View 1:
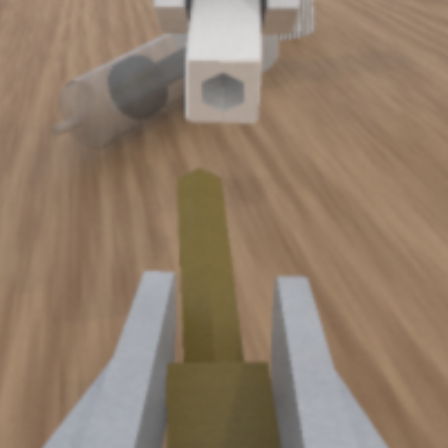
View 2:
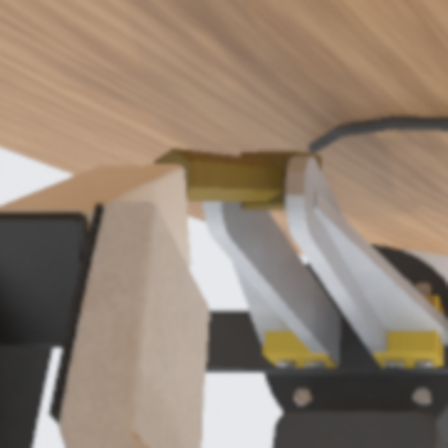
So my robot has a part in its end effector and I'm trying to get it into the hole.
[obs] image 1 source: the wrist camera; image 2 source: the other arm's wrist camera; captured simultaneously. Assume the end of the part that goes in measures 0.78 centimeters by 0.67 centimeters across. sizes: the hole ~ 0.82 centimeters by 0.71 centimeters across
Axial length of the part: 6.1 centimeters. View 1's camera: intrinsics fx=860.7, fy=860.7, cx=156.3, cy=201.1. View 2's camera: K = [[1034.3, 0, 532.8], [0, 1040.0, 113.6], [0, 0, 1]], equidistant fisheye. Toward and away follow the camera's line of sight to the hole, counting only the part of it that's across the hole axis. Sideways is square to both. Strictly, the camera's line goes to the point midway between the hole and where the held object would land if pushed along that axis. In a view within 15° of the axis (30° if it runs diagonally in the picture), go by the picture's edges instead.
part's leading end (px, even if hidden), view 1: (199, 187)
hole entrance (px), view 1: (222, 92)
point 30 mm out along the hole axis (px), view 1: (217, 220)
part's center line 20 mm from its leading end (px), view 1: (205, 269)
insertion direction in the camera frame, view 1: [0.08, -0.69, 0.71]
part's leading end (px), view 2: (172, 174)
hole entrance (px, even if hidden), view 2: (143, 217)
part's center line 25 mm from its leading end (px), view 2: (233, 178)
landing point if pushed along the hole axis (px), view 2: (120, 200)
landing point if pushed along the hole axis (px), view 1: (204, 102)
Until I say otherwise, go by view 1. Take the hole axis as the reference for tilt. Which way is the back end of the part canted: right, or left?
It's canted right.
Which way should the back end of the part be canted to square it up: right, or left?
It should be canted left.
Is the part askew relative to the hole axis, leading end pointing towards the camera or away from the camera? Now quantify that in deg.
11° away
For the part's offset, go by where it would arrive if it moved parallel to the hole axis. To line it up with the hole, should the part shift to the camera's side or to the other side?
the camera's side
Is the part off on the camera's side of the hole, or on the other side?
the other side
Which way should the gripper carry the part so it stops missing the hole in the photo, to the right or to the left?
It should carry it to the right.
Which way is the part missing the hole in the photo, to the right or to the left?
It's missing it to the left.
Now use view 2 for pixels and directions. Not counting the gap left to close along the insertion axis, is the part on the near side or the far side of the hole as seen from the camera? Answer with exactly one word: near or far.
far
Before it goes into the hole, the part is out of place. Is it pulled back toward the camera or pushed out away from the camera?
Pushed out
